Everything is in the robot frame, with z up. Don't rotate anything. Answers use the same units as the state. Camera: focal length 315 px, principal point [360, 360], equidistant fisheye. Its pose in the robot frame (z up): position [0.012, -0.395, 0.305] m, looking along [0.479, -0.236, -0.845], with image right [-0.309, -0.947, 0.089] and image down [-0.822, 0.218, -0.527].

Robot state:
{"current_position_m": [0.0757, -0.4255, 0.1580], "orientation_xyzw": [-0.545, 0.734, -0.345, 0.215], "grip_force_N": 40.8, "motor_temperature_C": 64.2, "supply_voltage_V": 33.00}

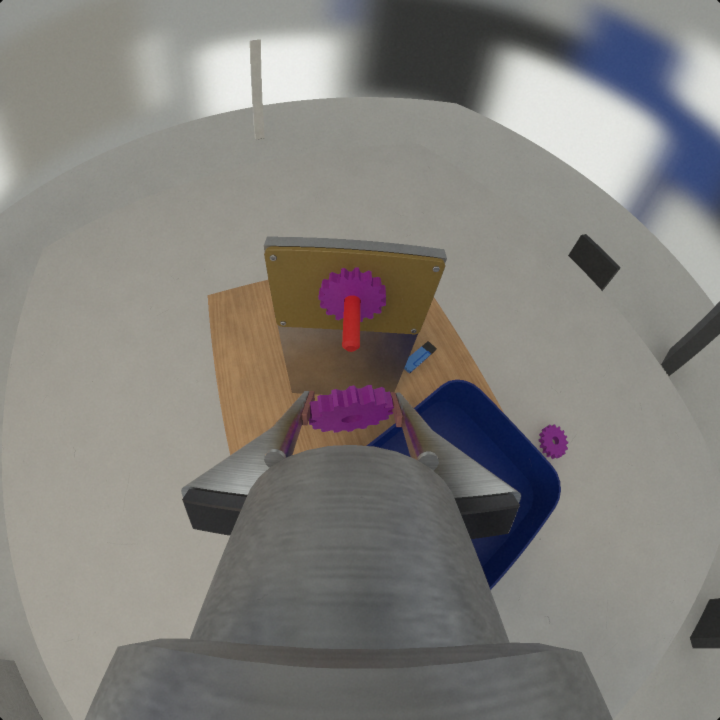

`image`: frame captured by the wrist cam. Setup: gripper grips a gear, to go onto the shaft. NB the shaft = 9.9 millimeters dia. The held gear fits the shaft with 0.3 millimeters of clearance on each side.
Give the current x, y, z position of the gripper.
[0.0757, -0.4255, 0.1580]
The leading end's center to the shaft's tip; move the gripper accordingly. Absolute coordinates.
[0.1071, -0.4360, 0.1572]
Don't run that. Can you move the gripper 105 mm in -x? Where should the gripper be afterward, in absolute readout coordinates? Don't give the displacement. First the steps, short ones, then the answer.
Now at [0.0757, -0.4255, 0.1580]
Move by [-0.1050, 0.0000, 0.0000]
x: 0.0757 - 0.1050 = -0.0293
y: -0.4255 + 0.0000 = -0.4255
z: 0.1580 + 0.0000 = 0.1580
Answer: [-0.0293, -0.4255, 0.1580]
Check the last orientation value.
[-0.545, 0.734, -0.345, 0.215]
